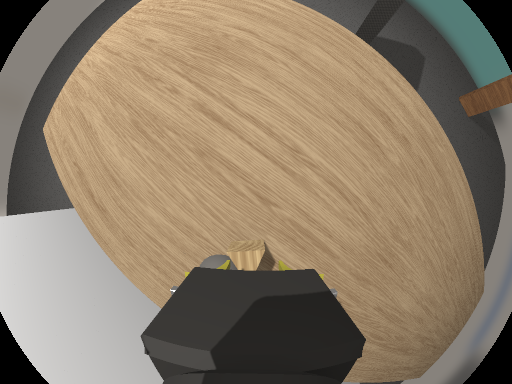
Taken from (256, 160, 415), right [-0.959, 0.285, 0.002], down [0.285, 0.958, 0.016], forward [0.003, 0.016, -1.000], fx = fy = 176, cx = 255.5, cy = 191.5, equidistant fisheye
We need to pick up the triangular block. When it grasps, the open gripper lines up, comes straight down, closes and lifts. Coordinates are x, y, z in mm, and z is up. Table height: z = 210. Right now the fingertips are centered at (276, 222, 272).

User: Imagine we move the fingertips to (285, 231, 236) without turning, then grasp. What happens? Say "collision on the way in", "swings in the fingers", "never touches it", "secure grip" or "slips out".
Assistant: secure grip
